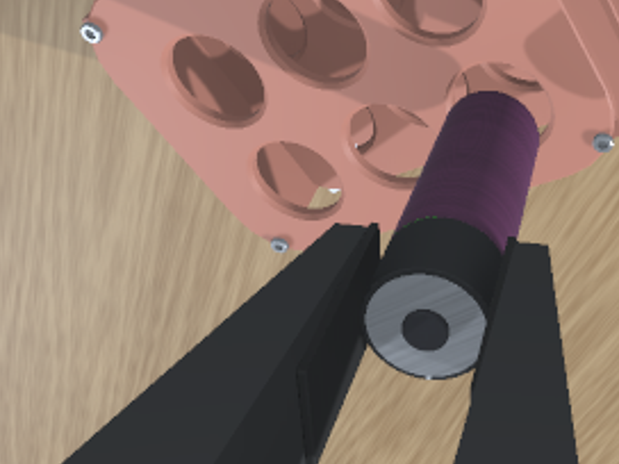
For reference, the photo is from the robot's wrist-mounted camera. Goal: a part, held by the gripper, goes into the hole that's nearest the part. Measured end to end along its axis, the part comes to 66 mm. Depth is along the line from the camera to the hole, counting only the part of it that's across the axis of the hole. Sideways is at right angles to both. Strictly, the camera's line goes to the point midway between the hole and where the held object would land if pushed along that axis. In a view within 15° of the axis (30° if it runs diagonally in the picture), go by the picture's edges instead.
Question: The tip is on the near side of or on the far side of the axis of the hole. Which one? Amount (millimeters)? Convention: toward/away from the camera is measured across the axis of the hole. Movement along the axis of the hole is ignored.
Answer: Far side, 0.2 mm

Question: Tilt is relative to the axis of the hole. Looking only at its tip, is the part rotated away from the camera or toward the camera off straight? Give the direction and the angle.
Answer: Away from the camera, 13.8°

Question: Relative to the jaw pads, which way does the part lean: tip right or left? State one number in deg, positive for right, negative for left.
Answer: 0.0

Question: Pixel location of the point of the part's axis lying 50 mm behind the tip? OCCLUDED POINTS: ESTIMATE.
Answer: (445,270)

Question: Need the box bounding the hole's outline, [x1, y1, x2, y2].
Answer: [450, 65, 549, 152]

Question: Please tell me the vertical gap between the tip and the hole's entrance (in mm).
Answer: 8.3 mm

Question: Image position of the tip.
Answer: (491,136)

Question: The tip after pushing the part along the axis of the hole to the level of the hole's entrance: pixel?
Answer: (500,111)

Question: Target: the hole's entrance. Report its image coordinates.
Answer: (499,110)

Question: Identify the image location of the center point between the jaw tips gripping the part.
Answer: (443,273)

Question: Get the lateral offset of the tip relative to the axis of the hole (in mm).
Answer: 0.3 mm
